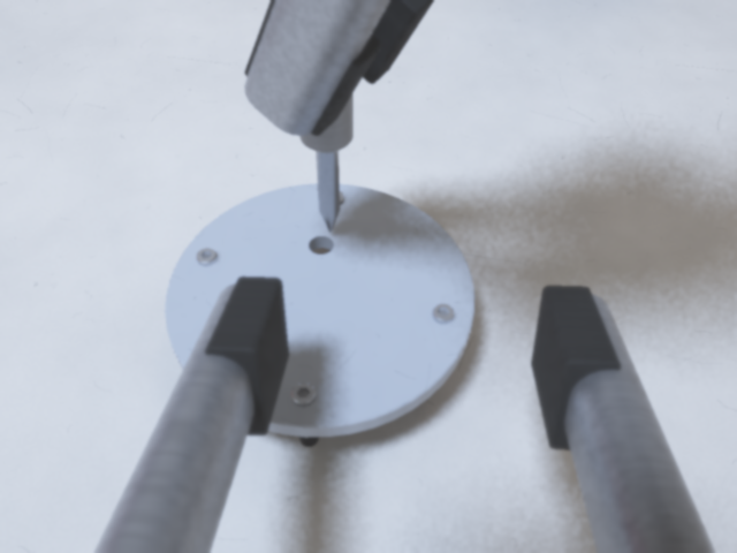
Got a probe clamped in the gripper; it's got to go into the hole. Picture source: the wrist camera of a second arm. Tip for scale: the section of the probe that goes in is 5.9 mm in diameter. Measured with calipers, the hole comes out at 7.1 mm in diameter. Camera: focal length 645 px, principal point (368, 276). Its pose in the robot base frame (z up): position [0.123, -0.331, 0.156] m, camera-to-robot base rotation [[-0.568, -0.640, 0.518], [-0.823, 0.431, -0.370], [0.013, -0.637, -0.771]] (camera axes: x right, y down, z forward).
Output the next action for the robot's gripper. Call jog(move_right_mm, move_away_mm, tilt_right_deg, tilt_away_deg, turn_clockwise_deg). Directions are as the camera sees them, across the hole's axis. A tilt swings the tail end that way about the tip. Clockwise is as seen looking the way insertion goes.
jog(-2.8, -3.1, 0, 0, 0)
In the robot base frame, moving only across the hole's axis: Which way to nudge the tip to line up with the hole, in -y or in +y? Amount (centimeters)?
0.4 cm +y
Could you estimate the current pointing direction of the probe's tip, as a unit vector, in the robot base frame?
[0.00, 0.01, -1.00]
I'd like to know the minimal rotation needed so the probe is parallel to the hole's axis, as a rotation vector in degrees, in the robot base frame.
[0, 0, 0]
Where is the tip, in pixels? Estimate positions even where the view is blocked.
(330, 231)
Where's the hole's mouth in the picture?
(321, 245)
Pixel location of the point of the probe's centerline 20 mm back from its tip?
(328, 177)
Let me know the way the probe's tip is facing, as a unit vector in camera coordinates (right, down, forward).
[-0.02, 0.64, 0.77]
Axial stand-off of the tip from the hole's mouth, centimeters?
0.2 cm
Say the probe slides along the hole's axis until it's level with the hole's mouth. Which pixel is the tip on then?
(330, 236)
